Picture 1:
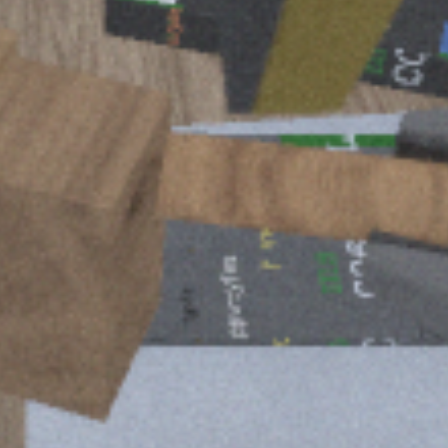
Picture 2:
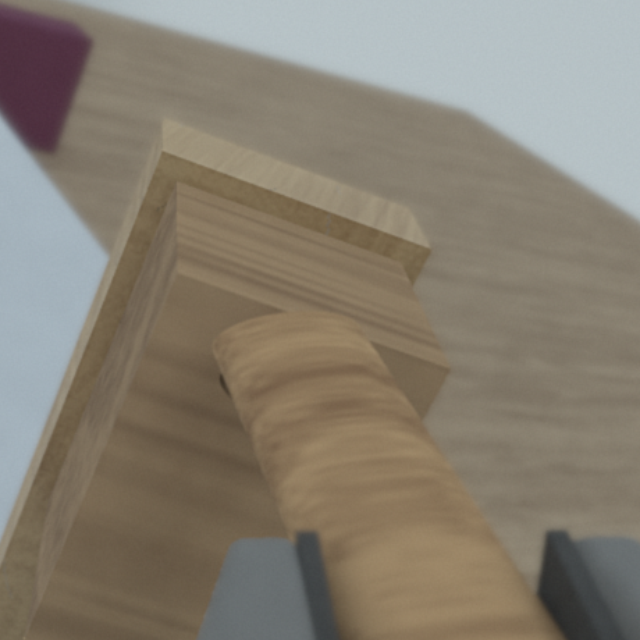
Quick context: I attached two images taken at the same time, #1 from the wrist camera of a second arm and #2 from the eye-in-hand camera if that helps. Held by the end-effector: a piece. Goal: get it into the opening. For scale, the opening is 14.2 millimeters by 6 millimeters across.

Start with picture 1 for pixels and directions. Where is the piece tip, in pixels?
[162, 173]

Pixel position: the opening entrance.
[142, 187]

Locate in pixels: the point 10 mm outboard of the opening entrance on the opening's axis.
[205, 204]

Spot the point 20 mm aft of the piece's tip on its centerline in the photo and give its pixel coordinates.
[299, 189]

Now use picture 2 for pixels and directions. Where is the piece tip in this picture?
[287, 339]

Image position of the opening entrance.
[288, 397]

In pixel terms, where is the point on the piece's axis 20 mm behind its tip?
[357, 471]

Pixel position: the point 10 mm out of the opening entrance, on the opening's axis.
[298, 452]

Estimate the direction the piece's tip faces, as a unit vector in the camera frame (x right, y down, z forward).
[-0.15, -0.49, 0.86]

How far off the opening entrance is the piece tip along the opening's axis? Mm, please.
4 mm

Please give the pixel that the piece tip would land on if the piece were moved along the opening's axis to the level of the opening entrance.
[283, 320]

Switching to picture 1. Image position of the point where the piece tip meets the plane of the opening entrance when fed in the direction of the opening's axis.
[136, 166]

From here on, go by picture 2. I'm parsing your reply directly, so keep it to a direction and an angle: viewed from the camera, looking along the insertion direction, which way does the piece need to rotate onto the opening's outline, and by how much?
clockwise 22°

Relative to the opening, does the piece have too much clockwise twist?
No.

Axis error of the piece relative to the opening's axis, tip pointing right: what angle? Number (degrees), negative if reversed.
-9

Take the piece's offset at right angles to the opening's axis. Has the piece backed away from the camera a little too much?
No

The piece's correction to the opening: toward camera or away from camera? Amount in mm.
Away from camera, 8 mm.

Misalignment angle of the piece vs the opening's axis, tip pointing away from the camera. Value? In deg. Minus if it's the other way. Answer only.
-6

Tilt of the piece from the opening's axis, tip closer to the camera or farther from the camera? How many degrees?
6° closer

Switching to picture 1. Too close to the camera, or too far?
Too close.

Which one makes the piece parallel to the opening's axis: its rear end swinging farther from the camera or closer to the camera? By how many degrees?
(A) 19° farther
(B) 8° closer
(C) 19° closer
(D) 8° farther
B

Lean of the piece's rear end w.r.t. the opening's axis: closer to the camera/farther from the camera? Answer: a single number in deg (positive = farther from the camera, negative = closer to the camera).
8
